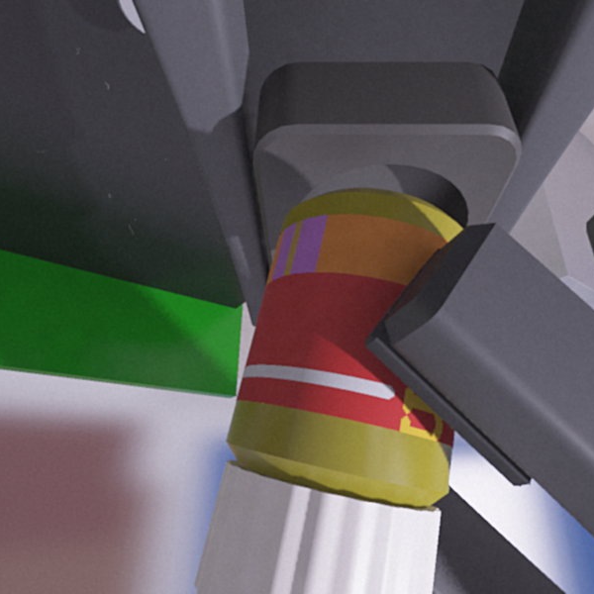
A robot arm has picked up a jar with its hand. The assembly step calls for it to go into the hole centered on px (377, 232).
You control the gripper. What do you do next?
Swing the jar's tail end 13.9° to the right and 9.4° toward the viewer, pivoting on its leading end. Move the jar 15.8 mm away from the viewer. Then push it straight in.

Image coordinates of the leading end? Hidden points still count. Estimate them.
(376, 234)

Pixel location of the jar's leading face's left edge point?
(302, 226)

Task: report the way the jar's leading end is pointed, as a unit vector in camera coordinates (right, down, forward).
[0.21, -0.93, 0.31]

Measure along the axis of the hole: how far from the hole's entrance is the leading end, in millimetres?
13.1 mm

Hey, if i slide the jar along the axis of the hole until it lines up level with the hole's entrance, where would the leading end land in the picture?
(370, 167)
